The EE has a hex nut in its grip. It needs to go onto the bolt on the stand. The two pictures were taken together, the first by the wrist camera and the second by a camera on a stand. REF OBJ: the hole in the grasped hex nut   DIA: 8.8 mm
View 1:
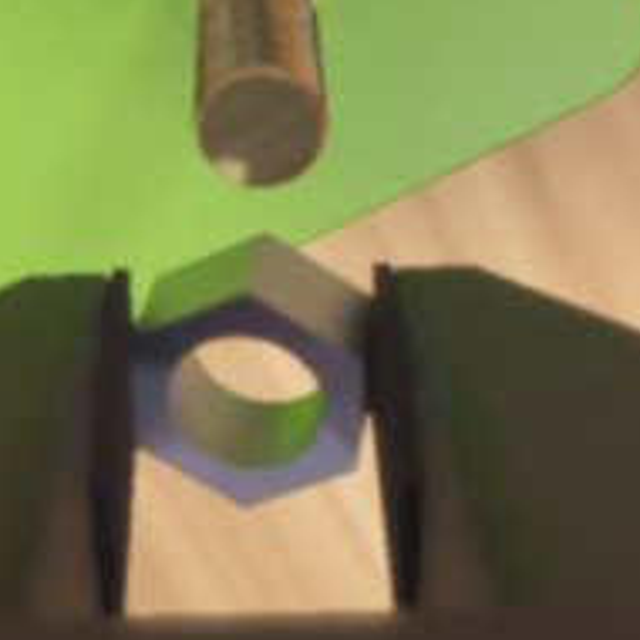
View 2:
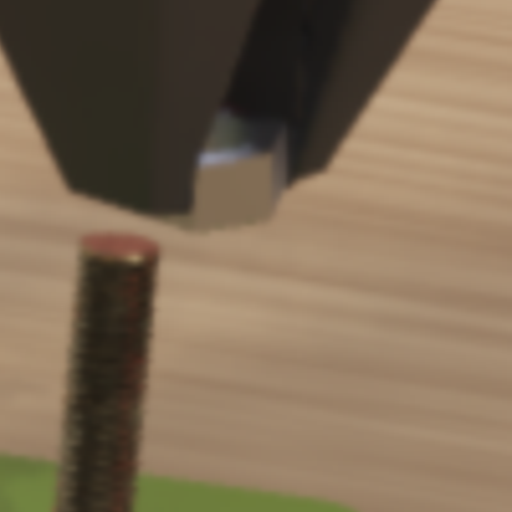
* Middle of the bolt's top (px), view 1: (261, 132)
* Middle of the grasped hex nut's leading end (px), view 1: (265, 339)
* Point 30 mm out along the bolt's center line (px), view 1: (271, 437)
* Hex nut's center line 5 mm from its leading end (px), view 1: (250, 387)
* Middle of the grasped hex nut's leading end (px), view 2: (210, 201)
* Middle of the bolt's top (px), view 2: (119, 243)
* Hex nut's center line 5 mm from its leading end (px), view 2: (208, 151)
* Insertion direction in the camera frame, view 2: [-0.13, 0.97, 0.21]
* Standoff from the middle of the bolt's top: 0.67 cm
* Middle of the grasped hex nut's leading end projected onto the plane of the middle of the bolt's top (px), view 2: (202, 270)
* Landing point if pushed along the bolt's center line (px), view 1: (263, 280)
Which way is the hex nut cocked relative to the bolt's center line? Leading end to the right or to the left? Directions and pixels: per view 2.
Right
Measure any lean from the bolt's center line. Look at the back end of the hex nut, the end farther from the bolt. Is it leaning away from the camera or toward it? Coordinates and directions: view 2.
Toward it
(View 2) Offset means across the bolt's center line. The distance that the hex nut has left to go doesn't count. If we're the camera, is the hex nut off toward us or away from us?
toward us
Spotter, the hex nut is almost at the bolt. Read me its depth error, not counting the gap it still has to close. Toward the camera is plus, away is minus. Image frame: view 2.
+6.2 mm
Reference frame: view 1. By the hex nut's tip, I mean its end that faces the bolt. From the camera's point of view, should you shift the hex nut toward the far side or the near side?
The near side
